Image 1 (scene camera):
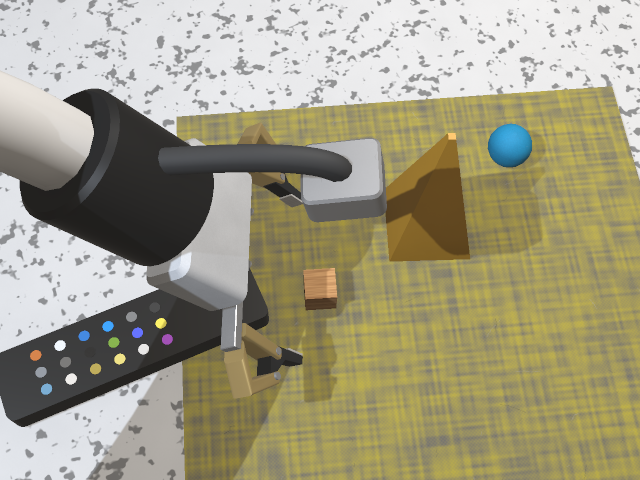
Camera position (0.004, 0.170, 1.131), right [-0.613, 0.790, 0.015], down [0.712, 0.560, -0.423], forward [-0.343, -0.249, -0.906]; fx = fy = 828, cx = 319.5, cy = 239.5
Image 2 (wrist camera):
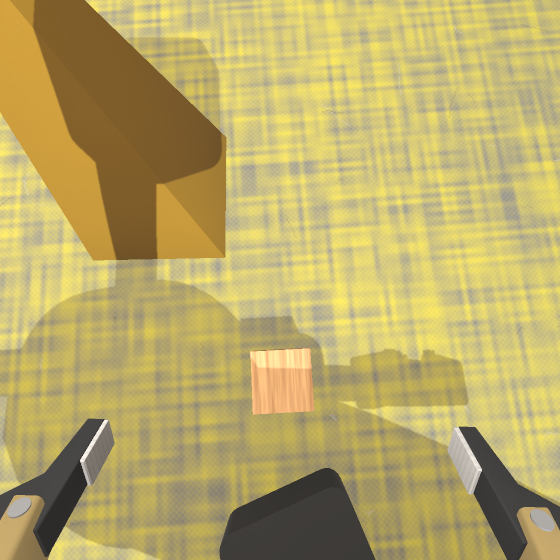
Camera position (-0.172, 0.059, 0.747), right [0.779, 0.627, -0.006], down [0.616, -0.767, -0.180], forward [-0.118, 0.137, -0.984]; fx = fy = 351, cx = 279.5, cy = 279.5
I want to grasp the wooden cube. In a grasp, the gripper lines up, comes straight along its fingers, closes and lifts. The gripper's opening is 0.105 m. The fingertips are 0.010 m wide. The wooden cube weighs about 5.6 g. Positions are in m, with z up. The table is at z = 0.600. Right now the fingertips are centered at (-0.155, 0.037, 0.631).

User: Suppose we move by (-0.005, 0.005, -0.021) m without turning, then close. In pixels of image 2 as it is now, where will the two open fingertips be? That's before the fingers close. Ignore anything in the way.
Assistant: (139, 396) and (419, 402)

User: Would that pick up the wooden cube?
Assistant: Yes.

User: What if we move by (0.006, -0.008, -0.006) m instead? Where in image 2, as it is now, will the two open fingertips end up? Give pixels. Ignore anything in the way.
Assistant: (117, 459) and (442, 466)

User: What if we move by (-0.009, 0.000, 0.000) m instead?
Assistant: (90, 411) and (424, 418)

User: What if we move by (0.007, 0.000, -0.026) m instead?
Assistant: (158, 427) and (433, 433)
